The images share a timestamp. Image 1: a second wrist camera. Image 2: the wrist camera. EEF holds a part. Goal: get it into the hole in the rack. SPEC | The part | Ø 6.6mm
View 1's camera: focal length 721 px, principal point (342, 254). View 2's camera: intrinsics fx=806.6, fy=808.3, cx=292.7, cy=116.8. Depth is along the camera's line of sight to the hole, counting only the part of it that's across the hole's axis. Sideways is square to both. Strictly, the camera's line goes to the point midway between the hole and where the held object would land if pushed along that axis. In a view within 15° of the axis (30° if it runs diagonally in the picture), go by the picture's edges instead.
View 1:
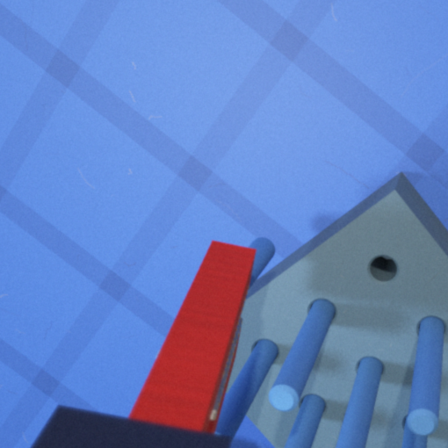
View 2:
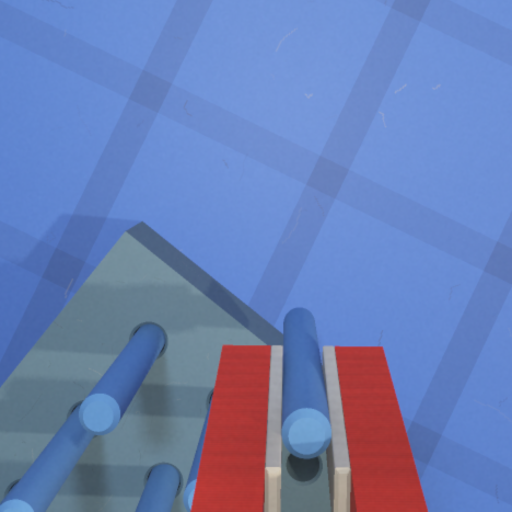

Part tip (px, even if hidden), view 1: (263, 248)
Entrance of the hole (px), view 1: (383, 269)
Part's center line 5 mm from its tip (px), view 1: (258, 254)
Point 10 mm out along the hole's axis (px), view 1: (379, 283)
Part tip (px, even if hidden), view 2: (299, 322)
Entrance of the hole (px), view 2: (302, 466)
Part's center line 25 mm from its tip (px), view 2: (301, 354)
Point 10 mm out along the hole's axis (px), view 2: (303, 486)
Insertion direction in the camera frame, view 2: [-0.01, 0.02, 1.00]
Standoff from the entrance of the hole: 0.0042 m
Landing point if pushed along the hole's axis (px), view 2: (298, 317)
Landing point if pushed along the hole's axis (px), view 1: (267, 243)

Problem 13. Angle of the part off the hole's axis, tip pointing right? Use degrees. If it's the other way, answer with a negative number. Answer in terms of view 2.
0

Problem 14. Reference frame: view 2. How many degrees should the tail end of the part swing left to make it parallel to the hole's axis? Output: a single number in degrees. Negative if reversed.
0

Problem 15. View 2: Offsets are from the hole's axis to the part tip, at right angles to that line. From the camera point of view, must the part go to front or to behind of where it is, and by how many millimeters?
To behind, 31.7 mm

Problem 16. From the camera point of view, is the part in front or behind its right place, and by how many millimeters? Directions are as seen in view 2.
In front, 31.7 mm
